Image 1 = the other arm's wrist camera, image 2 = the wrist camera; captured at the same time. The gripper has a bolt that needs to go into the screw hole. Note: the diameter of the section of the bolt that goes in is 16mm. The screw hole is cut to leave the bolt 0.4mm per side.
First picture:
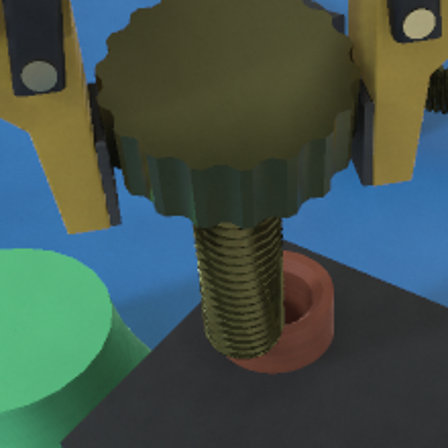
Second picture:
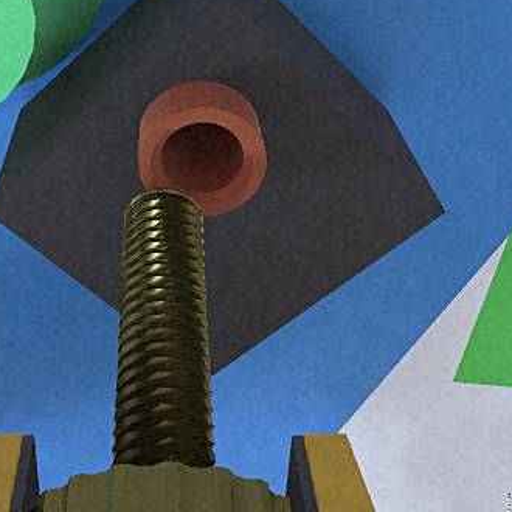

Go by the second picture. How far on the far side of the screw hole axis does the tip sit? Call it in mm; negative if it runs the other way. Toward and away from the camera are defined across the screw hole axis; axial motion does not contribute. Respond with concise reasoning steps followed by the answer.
The second picture: tip at (163, 212), screw hole at (202, 164)
The first picture: tip at (244, 327), screw hole at (272, 291)
Let g be the gap along the axis, d the offset away from the second picture's camera, and s the offset to the right in the second picture
s ≈ -8.4 mm
In the second picture it looks 8.8 mm out along the axis: 0.55 g + 0.83 d + 0.04 s = 8.8
In the first picture it looks -6.8 mm out along the axis: 0.72 g - 0.68 d + 0.15 s = -6.8
Solving: g = 1.7 mm, d = 9.9 mm
Final answer: 9.9

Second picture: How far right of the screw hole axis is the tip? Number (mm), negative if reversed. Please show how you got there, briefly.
Tip at (163, 212), screw hole at (202, 164)
Gap along the axis ≈ 1.7 mm
Pushed straight in, it lands at (163, 207)
Its miss has a component of 41.6 px left
Scale that way ≈ 4.97 px/mm
Offset = 41.6 / 4.97 = 8.4 mm
Final answer: -8.4

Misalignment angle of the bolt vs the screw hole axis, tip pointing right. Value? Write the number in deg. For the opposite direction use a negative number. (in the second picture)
1

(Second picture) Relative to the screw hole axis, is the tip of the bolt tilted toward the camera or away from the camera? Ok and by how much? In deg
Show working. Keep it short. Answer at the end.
Tip at (163, 212)
50 mm back along its center line: (163, 470)
If it were straight, that would be at (166, 428)
The difference has a component of 48.9 px away from the camera
At about 4.74 px/mm, that's 48.9 / 4.74 = 10.3 mm
Its back end leans asin(10.3 / 50) = 12° that way, so its tip points toward the camera
Final answer: toward, 12 deg
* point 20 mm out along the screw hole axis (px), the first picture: (268, 218)
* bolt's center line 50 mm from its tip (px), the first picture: (233, 162)
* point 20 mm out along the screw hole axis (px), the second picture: (209, 227)
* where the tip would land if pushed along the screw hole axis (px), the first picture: (244, 333)
